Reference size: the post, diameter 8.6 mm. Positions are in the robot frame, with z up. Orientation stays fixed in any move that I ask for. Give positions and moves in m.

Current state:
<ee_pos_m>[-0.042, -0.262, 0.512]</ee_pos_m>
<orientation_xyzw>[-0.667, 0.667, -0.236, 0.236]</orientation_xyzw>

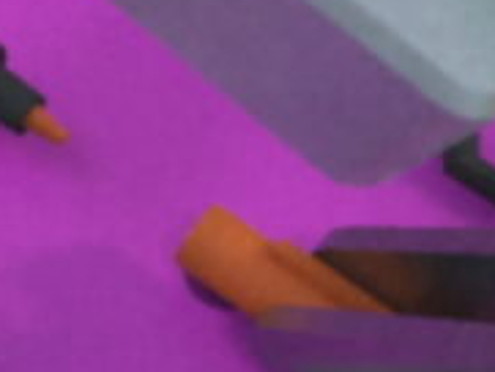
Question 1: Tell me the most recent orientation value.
[-0.667, 0.667, -0.236, 0.236]
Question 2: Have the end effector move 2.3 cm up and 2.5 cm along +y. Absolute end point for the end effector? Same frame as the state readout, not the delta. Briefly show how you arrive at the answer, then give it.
Now at [-0.042, -0.262, 0.512]
Move by [0.000, 0.025, 0.023]
x: -0.042 + 0.000 = -0.042
y: -0.262 + 0.025 = -0.237
z: 0.512 + 0.023 = 0.535
Final answer: [-0.042, -0.237, 0.535]
